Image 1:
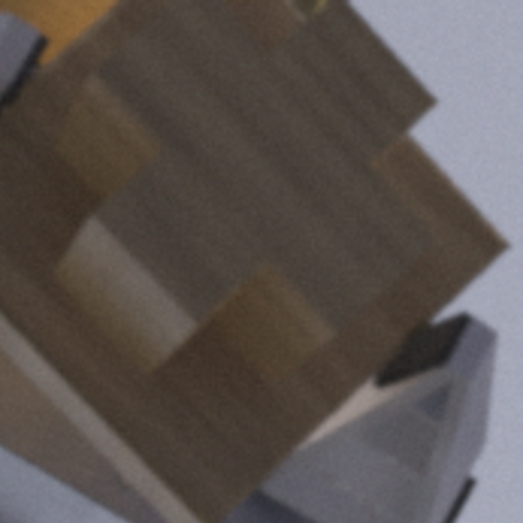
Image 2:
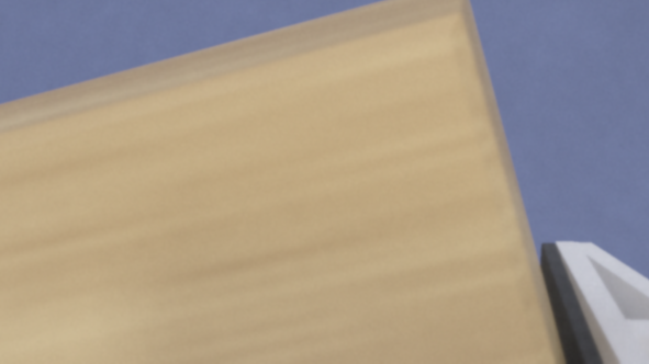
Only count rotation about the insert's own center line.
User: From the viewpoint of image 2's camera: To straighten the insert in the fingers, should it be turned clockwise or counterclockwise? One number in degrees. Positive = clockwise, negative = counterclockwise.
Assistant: 16
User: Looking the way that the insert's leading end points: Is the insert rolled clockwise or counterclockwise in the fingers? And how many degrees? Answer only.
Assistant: Counterclockwise, 16 deg
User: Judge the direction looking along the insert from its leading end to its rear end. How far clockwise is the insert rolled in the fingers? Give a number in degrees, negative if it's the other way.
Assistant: 16
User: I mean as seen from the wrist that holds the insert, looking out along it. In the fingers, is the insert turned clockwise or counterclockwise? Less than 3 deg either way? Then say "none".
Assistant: Counterclockwise
